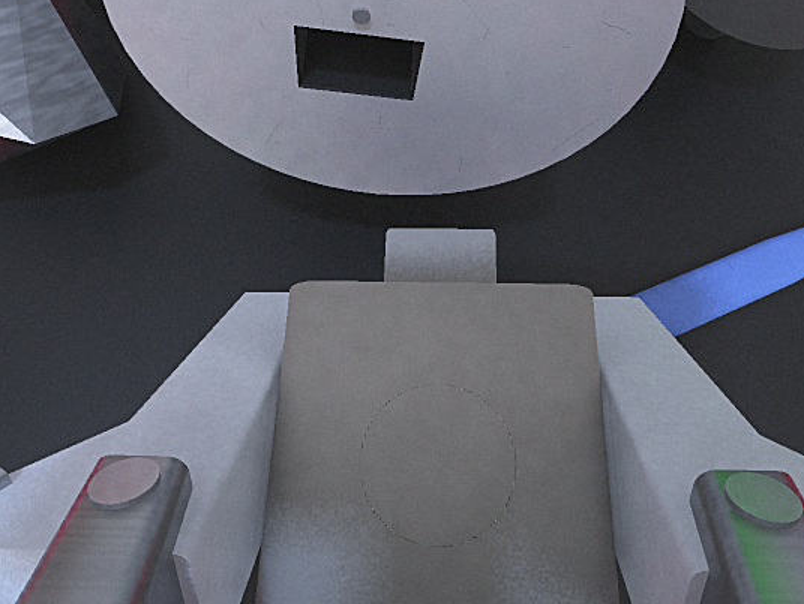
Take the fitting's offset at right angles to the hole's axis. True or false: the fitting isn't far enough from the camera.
False

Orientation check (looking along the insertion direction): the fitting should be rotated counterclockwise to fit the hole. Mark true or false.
False

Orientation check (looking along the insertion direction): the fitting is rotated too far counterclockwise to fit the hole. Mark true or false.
True

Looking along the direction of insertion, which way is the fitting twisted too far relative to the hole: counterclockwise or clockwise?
counterclockwise

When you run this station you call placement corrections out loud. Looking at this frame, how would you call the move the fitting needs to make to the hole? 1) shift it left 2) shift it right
1

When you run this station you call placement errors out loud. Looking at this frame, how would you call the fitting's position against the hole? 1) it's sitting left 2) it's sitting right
2
